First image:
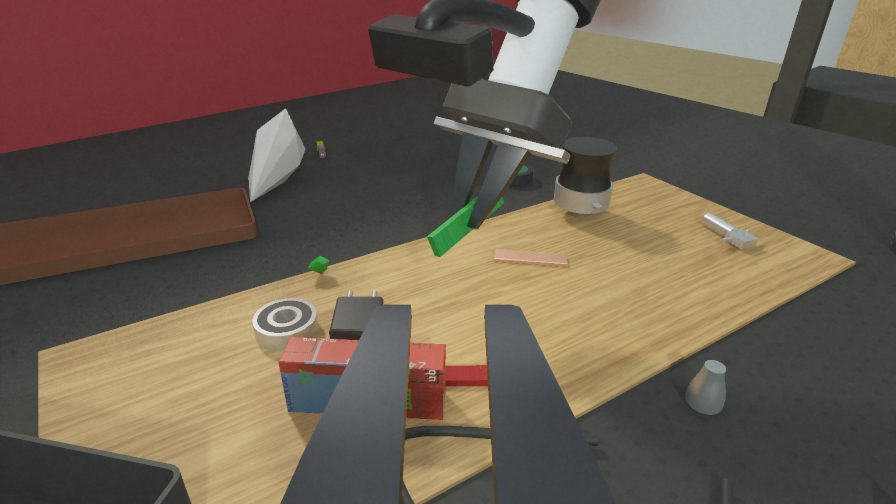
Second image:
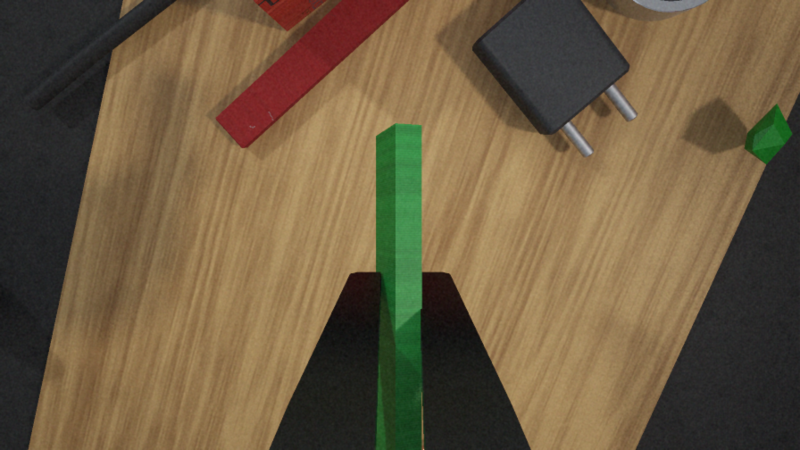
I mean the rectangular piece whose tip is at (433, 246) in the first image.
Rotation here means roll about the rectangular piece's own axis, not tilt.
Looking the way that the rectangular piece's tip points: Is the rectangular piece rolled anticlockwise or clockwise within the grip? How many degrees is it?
18° clockwise

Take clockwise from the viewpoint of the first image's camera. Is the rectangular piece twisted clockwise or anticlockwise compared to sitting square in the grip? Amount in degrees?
18° anticlockwise

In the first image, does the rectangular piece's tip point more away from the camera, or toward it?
toward
